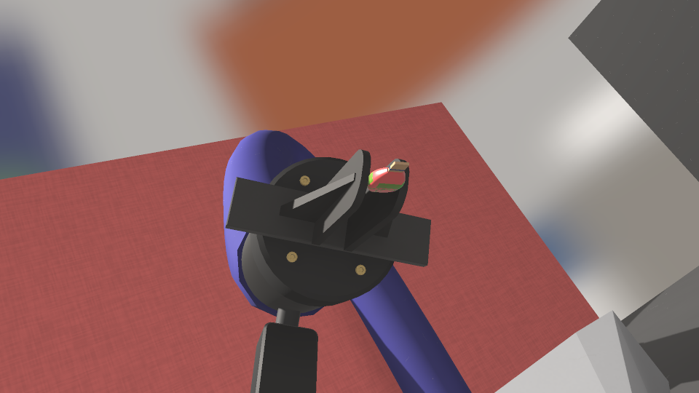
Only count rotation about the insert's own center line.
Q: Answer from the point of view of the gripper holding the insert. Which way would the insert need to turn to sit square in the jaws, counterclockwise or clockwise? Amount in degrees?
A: counterclockwise, 7.4°

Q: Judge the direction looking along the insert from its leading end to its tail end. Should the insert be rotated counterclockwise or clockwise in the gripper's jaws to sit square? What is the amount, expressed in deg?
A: clockwise, 7.4°

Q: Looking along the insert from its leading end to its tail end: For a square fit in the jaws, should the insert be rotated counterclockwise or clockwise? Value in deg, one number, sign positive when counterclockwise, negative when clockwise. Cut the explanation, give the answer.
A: -7.4
